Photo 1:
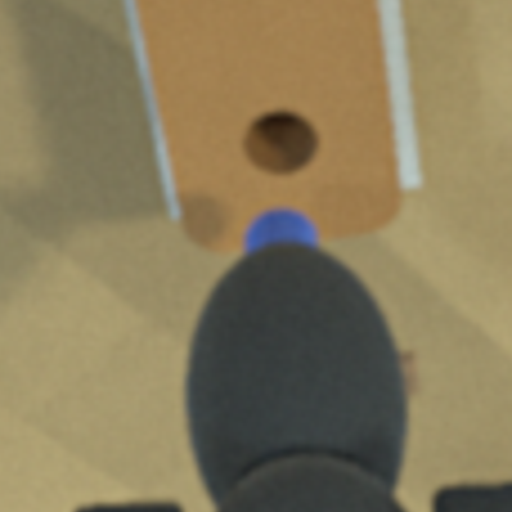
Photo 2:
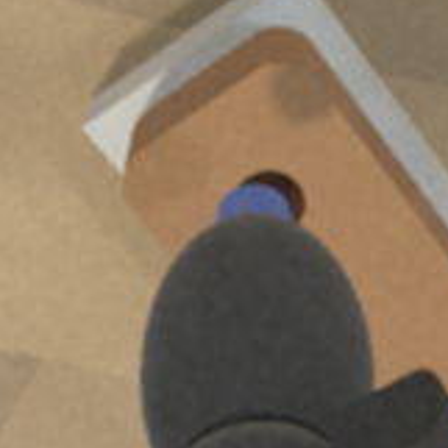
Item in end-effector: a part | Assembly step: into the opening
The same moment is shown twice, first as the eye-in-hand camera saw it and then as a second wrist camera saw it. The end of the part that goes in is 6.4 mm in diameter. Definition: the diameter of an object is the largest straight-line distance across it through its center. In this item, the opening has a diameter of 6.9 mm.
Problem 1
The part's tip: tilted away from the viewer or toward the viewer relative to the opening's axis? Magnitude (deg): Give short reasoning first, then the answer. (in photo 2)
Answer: Tip at [253, 216]
30 mm back along its center line: [258, 408]
If it were straight, that would be at [252, 388]
The difference has a component of 20.2 px away from the viewer
At about 12.46 px/mm, that's 20.2 / 12.46 = 1.6 mm
Its rear end leans asin(1.6 / 30) = 3° that way, so its tip points toward the viewer
=> 3 degrees toward

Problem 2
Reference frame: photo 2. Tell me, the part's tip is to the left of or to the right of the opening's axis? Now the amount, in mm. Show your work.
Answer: Tip at [253, 216], opening at [269, 204]
Gap along the axis ≈ 10.7 mm
Pushed straight in, it lands at [253, 169]
Its miss has a component of 15.8 px to the left
Scale that way ≈ 10.77 px/mm
Offset = 15.8 / 10.77 = 1.5 mm
=> 1.5 mm left

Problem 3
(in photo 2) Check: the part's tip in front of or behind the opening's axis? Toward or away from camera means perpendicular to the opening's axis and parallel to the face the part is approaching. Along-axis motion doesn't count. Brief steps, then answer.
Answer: Photo 2: tip at [253, 216], opening at [269, 204]
Photo 1: tip at [280, 238], opening at [280, 143]
Let g be the gap along the axis, d the offset away from photo 2's camera, and s the offset to the right in photo 2
s ≈ -1.5 mm
In photo 2 it looks 1.0 mm out along the axis: 0.39 g + 0.92 d + 0.01 s = 1.0
In photo 1 it looks 8.5 mm out along the axis: 0.48 g - 0.75 d - 0.45 s = 8.5
Solving: g = 10.8 mm, d = -3.5 mm
=> in front
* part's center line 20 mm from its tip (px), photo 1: [292, 361]
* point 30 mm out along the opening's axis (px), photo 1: [292, 328]
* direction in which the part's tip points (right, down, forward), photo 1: [-0.04, -0.68, 0.73]
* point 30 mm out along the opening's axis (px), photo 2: [272, 358]
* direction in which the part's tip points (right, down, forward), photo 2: [-0.07, -0.50, 0.86]
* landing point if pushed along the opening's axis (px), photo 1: [277, 178]

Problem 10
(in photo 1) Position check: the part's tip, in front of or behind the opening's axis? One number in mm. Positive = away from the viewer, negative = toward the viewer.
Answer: +3.7
